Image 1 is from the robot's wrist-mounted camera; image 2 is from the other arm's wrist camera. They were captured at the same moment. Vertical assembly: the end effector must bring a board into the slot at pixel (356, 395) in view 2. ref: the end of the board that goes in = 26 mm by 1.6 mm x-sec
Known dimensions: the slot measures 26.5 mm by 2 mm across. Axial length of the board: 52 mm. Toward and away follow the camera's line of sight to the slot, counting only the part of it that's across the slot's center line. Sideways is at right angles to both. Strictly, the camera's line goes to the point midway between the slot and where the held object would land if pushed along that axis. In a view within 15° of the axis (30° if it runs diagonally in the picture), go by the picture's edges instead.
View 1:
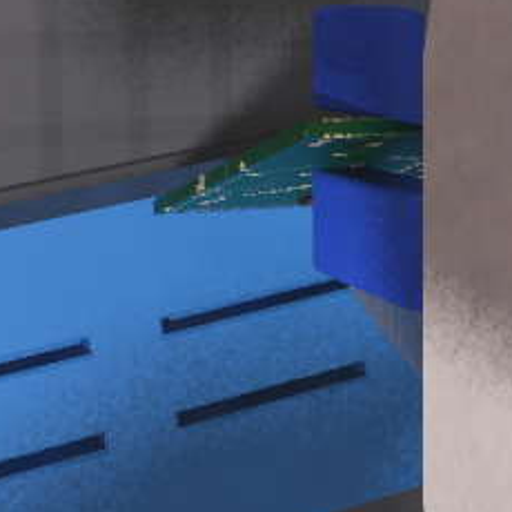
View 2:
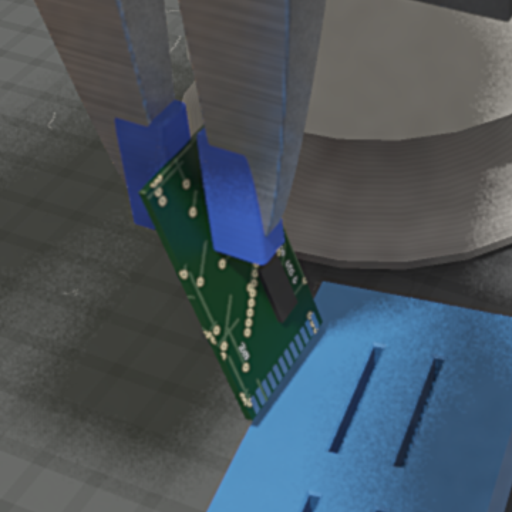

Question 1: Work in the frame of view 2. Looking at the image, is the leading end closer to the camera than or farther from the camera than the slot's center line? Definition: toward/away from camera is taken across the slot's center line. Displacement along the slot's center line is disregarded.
Farther
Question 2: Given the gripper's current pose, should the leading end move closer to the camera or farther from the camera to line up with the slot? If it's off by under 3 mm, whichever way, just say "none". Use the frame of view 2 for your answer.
Closer
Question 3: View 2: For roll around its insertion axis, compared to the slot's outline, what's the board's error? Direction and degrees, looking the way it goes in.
Clockwise 9.3°
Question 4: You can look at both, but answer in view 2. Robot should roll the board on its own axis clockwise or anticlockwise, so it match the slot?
anticlockwise
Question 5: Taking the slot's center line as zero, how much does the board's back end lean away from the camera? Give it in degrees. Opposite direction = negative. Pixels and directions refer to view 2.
7.3
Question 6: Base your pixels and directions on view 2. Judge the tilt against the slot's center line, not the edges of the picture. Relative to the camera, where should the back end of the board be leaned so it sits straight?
Toward the camera
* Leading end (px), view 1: (252,203)
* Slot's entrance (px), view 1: (260,303)
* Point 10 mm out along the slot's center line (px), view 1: (291,319)
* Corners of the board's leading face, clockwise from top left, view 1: (152,201), (347,192), (348,204), (153,214)
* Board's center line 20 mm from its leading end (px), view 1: (311,178)
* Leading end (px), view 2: (286,369)
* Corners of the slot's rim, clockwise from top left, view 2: (373,344), (383,346), (338,452), (327,449)
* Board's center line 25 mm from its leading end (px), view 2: (240,266)
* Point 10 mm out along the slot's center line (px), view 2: (354,358)
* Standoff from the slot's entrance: 3.5 mm
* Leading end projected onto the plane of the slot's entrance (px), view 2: (287,382)
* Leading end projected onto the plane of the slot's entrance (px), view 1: (243,199)
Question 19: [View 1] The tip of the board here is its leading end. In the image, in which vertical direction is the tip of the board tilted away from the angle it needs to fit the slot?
Down
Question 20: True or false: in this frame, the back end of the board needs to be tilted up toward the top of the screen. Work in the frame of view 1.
False
